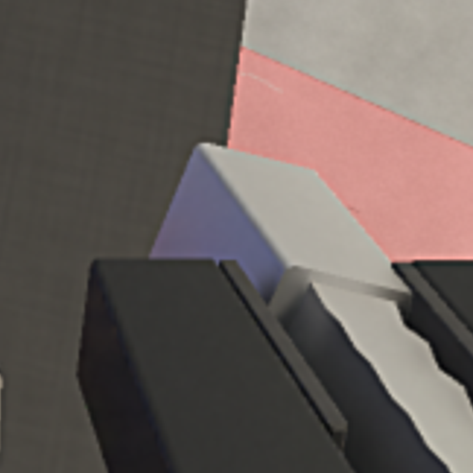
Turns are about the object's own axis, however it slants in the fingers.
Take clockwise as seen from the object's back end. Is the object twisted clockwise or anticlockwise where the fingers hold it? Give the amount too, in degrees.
14° clockwise
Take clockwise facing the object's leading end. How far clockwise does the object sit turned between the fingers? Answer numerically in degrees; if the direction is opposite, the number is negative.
-14
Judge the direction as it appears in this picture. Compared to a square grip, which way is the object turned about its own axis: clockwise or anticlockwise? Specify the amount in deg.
14° clockwise
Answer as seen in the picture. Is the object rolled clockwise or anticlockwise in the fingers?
Clockwise
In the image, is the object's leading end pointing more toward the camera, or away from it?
Away
